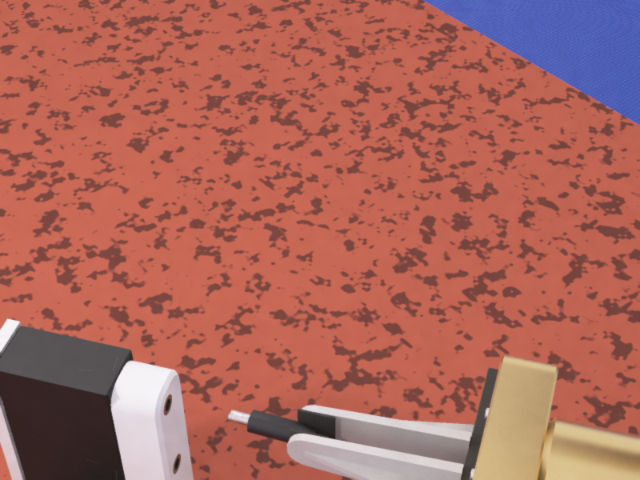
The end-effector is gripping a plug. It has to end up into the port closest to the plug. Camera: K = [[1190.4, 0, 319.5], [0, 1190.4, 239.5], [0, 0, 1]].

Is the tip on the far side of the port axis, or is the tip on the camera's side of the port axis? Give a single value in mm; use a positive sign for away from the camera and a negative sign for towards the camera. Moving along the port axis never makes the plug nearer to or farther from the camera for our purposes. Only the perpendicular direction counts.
8.5

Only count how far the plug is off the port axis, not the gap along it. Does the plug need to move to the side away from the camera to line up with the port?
No

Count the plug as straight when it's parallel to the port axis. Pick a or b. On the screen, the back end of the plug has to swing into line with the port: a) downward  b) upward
b

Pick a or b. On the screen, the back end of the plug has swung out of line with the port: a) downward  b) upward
a

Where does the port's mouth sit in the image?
x=167, y=404

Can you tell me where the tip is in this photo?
x=229, y=415

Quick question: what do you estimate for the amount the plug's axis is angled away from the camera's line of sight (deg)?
74°

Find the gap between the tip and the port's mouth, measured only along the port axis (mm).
27.6 mm

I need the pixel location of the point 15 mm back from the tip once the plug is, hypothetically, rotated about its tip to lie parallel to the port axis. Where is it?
x=259, y=421

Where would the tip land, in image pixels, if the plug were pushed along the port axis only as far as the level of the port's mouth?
x=174, y=402

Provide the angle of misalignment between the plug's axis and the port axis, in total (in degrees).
3°

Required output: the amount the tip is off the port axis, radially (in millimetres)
8.7 mm
